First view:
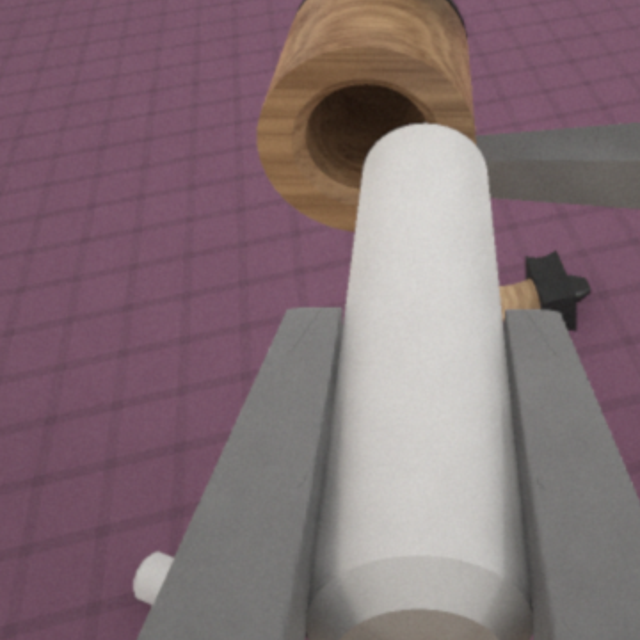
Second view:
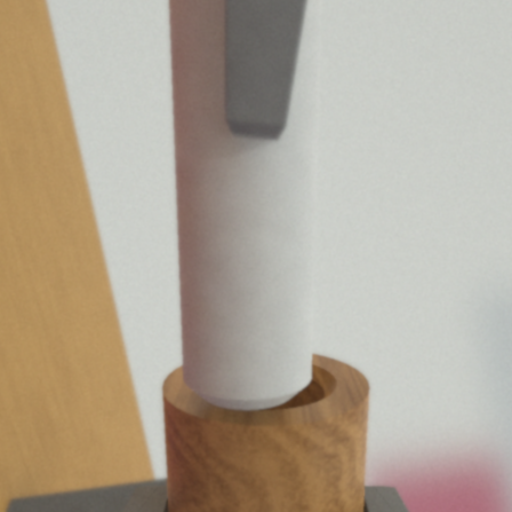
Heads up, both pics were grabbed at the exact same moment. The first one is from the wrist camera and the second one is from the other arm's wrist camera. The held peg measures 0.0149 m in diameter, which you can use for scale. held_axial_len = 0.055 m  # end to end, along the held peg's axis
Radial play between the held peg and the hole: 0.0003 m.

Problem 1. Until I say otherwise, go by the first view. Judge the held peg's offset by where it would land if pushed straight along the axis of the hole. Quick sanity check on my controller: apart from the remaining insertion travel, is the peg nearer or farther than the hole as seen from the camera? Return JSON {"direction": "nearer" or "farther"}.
{"direction": "farther"}

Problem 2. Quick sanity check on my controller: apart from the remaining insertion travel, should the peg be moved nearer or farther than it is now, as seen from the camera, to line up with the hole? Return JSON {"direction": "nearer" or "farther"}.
{"direction": "nearer"}

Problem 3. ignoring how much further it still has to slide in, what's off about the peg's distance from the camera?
it's too far

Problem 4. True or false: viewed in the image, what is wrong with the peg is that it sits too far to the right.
True

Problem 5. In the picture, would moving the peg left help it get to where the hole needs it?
Yes

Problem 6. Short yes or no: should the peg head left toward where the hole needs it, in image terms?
Yes
